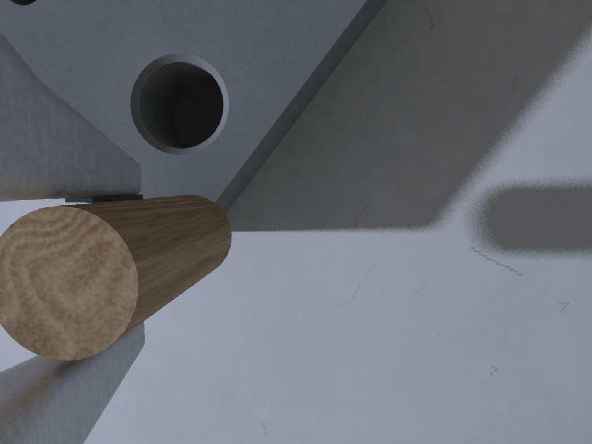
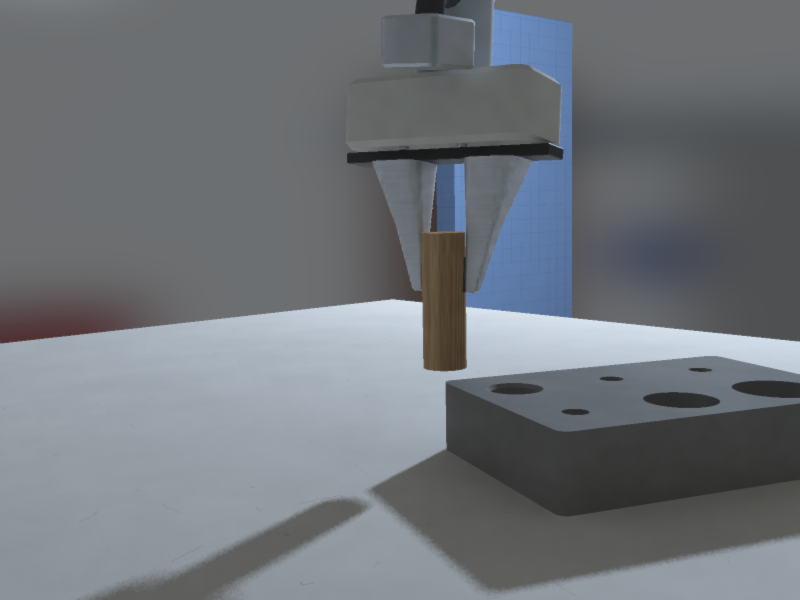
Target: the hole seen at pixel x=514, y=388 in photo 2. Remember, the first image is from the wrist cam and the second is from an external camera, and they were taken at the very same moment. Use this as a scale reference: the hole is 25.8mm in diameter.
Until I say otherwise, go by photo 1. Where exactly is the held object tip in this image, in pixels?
(191, 236)
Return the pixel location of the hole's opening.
(179, 104)
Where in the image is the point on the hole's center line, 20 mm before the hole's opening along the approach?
(157, 93)
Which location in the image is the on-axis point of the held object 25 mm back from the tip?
(162, 246)
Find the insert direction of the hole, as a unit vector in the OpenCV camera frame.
[0.07, -0.07, 0.99]
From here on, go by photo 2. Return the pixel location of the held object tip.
(445, 367)
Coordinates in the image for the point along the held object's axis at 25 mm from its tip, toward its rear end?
(444, 321)
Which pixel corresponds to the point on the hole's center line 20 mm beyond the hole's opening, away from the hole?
(514, 350)
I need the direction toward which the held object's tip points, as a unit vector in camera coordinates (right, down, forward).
[0.02, 0.99, 0.11]
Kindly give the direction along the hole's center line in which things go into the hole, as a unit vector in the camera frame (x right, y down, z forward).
[0.02, 0.99, 0.11]
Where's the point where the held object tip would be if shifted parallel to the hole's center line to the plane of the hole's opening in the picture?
(445, 384)
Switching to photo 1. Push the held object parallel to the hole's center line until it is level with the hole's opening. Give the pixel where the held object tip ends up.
(199, 233)
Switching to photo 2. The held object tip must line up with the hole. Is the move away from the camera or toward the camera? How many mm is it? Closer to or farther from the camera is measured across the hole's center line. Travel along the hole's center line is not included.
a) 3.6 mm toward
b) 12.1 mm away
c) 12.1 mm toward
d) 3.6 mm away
c
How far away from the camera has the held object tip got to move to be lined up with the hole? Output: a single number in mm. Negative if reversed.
-12.1
